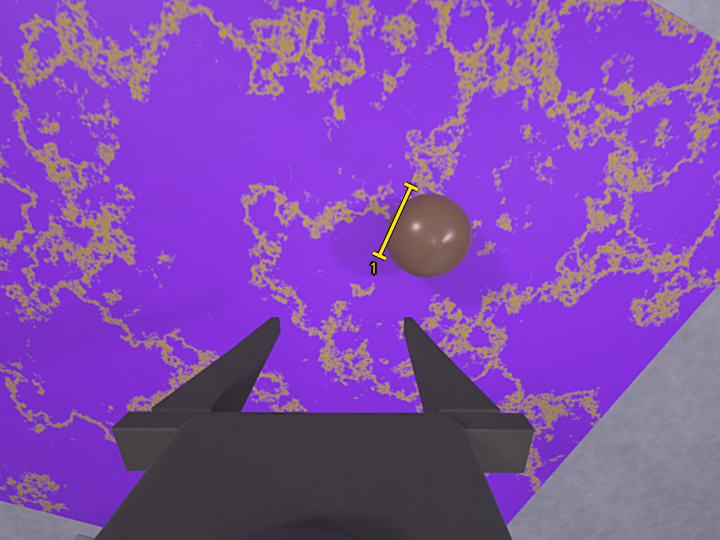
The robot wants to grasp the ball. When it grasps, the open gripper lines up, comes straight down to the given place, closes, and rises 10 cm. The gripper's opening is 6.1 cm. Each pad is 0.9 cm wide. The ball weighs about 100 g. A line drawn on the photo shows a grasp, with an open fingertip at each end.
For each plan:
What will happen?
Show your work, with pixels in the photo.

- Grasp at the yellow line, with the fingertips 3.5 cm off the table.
Open fingertips: [379, 255] and [411, 186]
Way in: clear.
The fingers overlap it by 2.3 cm from their tips.
They meet a corner or a slope.
That's too steep for friction to hold.
Answer: It slips out as the fingers close.
